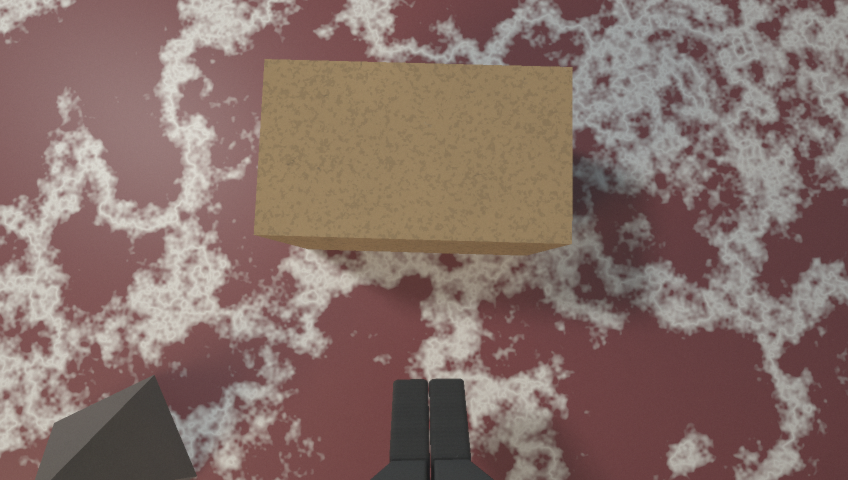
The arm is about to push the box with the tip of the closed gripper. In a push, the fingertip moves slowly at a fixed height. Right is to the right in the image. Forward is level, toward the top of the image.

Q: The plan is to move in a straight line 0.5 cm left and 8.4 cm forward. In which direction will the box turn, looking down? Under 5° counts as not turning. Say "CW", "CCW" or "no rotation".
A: no rotation

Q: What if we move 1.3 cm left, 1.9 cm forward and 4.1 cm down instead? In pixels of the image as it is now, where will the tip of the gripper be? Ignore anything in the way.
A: [393, 328]

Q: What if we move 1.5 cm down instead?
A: [429, 393]
